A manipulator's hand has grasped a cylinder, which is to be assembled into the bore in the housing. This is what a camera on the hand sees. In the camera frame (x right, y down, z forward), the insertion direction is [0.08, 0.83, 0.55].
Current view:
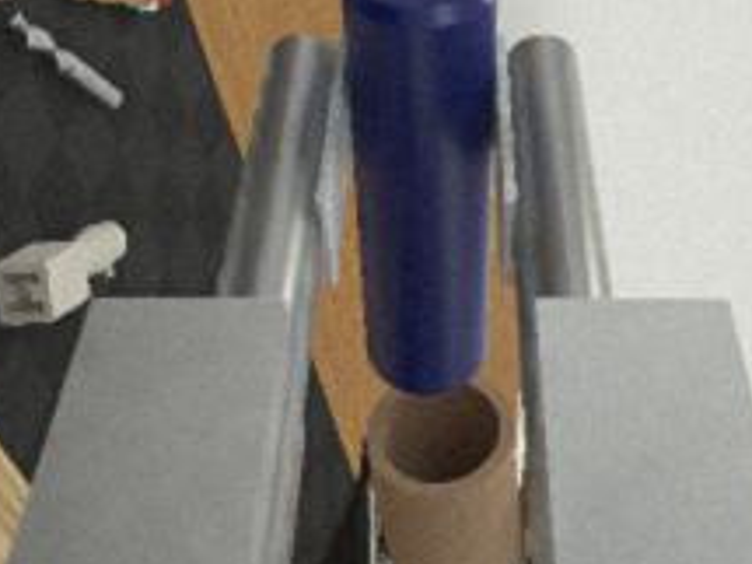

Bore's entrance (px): (439, 429)
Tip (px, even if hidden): (427, 349)
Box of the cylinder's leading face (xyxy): [377, 310, 476, 392]
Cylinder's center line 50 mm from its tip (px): (423, 155)
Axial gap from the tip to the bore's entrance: 27.3 mm
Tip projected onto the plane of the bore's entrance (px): (439, 440)
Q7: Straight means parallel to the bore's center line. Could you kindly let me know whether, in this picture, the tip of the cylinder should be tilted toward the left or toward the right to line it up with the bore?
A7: The tip should be tilted toward the right.
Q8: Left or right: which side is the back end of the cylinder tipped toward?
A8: Right
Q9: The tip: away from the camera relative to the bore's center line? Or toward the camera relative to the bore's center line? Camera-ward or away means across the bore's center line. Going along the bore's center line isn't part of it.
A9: Toward
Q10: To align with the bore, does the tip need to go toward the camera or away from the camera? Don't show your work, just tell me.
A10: Away
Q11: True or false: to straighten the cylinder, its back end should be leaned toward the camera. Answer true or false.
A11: false
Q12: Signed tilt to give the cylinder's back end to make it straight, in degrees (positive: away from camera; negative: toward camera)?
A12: +3°
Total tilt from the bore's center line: 6°
